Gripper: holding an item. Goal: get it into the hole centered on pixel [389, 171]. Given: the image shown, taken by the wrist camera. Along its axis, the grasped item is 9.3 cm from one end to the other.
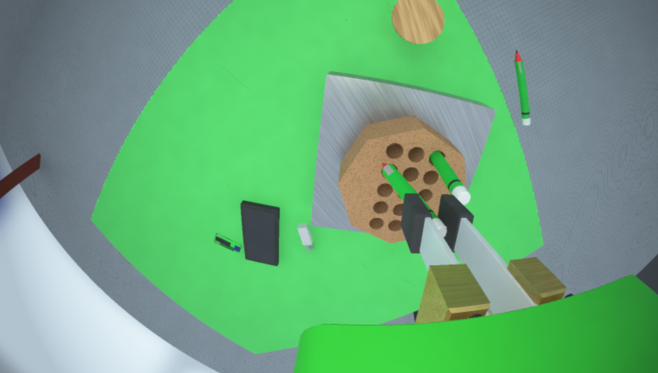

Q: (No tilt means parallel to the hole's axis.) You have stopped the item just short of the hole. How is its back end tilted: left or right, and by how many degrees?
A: Right, 14°

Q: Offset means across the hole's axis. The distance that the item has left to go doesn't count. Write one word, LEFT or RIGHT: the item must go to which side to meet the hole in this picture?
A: RIGHT

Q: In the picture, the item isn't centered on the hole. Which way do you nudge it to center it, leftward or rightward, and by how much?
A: Rightward, 4.1 mm

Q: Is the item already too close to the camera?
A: Yes

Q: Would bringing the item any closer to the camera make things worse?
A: Yes

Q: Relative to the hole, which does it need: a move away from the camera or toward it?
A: away

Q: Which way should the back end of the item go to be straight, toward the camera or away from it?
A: Toward the camera, by 5°.

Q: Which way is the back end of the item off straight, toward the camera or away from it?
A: Away from the camera, by 5°.

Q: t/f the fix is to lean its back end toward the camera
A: true
